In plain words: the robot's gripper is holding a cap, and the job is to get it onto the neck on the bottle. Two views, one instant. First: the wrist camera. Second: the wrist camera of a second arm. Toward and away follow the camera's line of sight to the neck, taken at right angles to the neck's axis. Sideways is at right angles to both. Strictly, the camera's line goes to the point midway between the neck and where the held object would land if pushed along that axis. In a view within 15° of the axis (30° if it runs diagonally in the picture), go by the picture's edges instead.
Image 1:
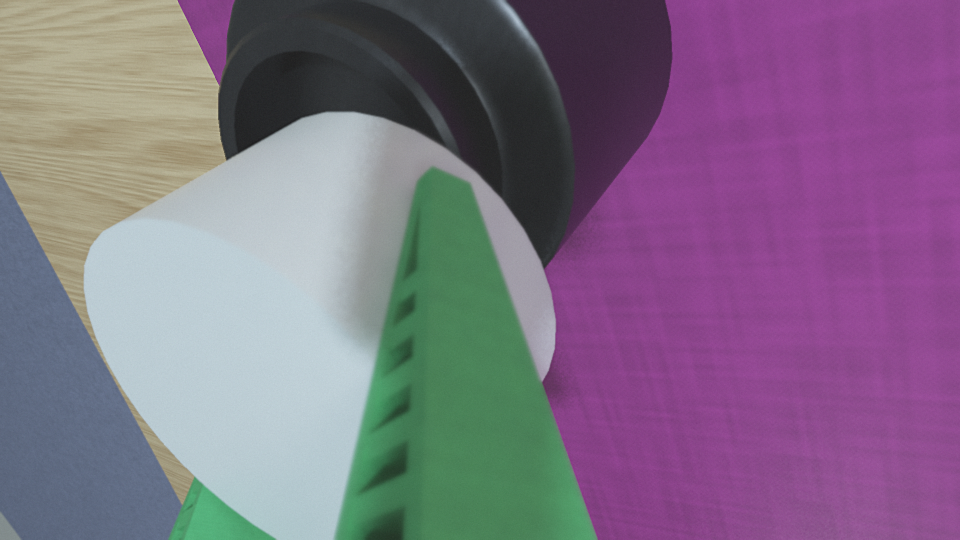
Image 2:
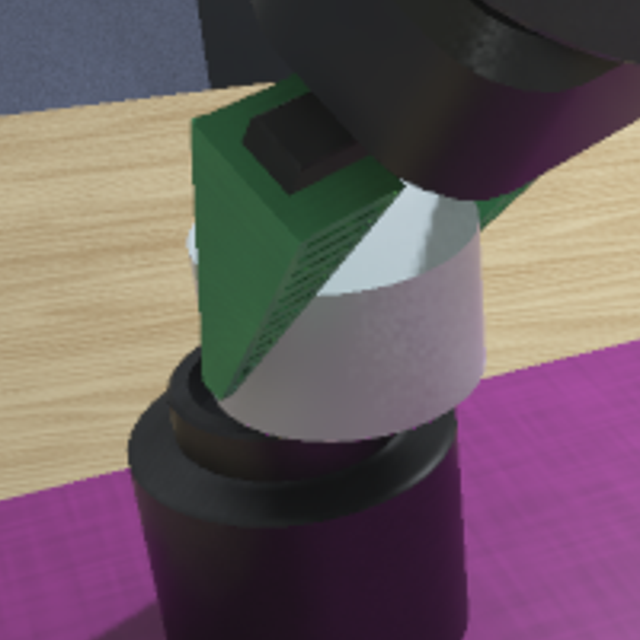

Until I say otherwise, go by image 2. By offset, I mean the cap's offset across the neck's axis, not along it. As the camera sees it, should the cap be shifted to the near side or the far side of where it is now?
the far side
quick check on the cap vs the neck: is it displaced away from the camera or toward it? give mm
toward the camera, 12.1 mm
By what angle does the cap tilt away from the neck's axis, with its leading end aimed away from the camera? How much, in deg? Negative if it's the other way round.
0
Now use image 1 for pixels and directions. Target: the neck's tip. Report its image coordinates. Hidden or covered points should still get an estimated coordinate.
(333, 178)
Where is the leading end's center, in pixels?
(391, 282)
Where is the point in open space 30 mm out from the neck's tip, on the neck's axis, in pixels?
(179, 285)
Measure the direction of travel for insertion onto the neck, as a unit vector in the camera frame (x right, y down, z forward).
[0.47, -0.52, 0.71]
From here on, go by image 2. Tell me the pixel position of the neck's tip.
(284, 371)
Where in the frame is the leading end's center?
(348, 367)
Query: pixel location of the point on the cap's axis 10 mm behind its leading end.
(343, 320)
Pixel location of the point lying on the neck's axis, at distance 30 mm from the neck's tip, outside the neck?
(265, 233)
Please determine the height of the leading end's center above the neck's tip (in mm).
6.4
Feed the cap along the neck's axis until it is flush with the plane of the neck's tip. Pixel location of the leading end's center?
(351, 395)
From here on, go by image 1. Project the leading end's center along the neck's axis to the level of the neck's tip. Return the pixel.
(414, 259)
